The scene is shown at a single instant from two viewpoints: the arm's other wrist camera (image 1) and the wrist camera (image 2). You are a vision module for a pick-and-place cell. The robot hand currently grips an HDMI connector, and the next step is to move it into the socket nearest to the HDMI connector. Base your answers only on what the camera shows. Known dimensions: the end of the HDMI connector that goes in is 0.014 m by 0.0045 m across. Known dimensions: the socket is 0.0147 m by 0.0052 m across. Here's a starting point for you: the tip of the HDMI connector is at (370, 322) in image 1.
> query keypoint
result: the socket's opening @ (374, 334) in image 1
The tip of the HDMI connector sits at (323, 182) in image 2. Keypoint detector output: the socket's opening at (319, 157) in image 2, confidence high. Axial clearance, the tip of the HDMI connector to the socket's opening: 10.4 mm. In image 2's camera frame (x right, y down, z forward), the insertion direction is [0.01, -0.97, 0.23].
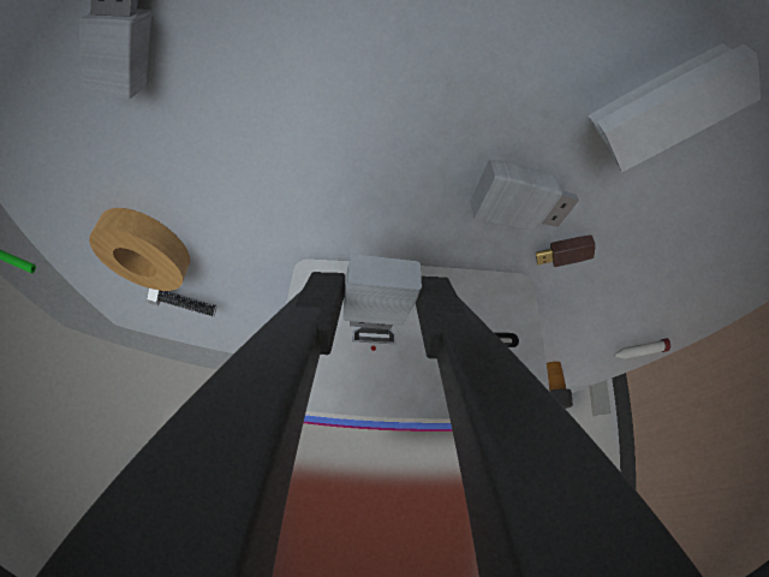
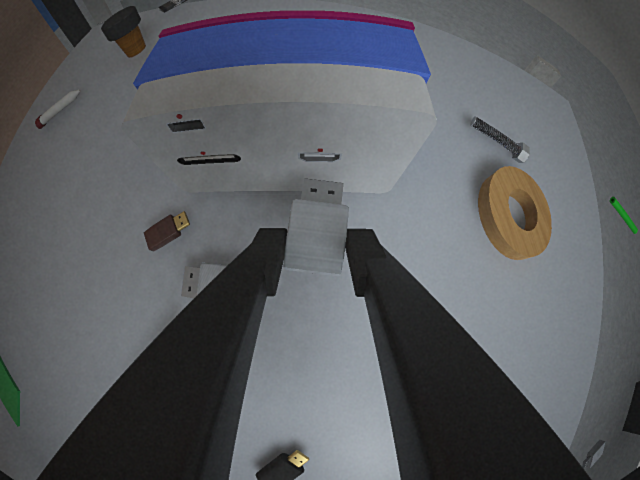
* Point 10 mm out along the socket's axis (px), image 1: (374, 324)
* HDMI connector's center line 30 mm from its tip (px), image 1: (384, 276)
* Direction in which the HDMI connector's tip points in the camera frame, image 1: [-0.16, 0.49, 0.86]
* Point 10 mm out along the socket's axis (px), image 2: (319, 181)
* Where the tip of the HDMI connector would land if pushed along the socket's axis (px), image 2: (323, 158)
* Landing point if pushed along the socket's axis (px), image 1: (370, 333)

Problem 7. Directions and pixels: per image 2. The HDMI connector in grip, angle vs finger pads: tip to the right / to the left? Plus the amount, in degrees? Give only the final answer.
Right, 7°

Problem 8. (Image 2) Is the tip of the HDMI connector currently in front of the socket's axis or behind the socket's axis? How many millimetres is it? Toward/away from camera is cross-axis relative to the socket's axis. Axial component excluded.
Behind, 0.6 mm

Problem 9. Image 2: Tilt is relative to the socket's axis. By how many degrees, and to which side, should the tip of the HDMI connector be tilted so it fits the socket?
7° to the left

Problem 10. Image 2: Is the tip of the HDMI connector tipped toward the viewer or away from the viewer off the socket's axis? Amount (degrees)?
Toward, 1°

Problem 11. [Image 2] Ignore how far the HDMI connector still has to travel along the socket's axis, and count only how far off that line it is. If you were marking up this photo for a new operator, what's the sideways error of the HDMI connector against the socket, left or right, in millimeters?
Right, 1.5 mm

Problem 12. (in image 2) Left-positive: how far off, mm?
-1.5 mm

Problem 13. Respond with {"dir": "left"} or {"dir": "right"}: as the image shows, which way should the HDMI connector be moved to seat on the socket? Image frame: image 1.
{"dir": "right"}

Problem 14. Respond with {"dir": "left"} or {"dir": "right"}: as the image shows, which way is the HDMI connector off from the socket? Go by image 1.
{"dir": "left"}
